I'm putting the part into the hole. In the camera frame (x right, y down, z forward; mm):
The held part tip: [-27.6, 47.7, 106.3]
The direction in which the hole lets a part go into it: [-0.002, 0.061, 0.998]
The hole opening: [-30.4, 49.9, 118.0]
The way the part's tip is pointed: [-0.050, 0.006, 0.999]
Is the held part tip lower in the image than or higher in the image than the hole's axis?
Higher
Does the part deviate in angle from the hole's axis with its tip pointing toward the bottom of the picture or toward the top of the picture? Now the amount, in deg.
Up, 3°
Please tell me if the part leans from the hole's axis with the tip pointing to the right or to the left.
Left
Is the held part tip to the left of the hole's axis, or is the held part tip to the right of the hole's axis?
Right
